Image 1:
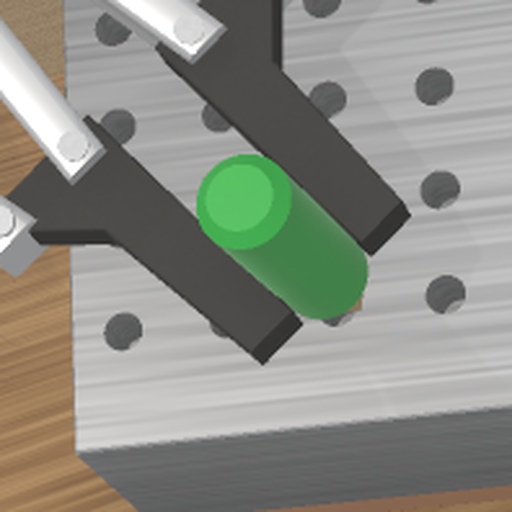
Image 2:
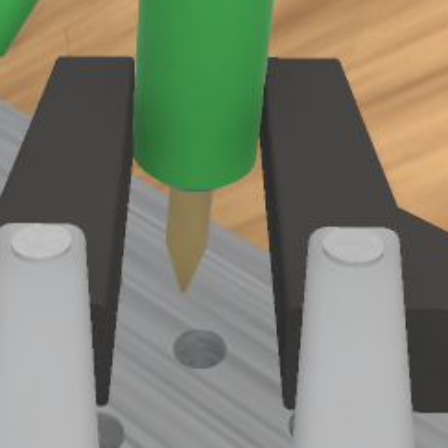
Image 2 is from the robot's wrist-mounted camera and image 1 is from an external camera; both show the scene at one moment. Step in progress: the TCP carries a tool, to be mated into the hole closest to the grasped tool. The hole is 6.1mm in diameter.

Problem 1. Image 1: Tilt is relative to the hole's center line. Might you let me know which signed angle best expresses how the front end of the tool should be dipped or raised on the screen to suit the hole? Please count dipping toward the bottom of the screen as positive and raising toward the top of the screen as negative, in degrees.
+2°
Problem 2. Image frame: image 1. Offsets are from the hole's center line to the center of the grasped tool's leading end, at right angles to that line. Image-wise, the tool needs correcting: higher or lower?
Higher
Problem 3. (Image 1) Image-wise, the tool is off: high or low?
Low
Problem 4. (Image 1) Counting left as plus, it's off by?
-4 mm
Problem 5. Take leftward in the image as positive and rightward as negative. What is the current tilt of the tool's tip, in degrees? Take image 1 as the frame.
-3°
